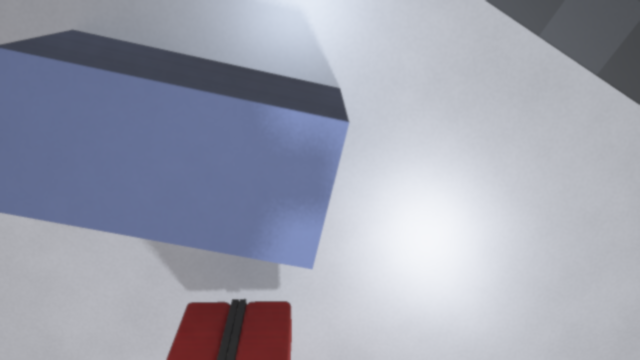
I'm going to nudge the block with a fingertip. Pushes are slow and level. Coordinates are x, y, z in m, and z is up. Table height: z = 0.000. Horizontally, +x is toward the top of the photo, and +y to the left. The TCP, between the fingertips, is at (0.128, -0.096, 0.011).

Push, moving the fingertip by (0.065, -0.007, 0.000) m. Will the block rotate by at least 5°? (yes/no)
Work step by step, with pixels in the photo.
The push goes from (240, 317) to (253, 74).
In the photo, it goes mostly up.
The center of mass is at (186, 143). Projected to the push's height, it's at (190, 137).
The push's line passes right of the center of mass.
Pushing up, right of the center of mass, turns it counterclockwise.
Answer: yes
